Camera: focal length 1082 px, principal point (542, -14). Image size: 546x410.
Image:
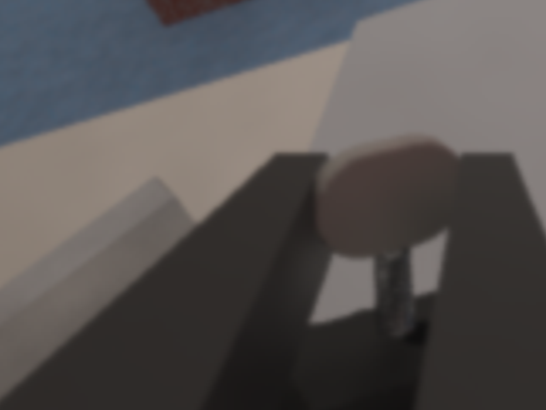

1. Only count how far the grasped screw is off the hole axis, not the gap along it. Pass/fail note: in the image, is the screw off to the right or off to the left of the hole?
Off to the left
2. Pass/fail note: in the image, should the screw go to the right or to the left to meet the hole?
To the right
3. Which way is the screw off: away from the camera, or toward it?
toward
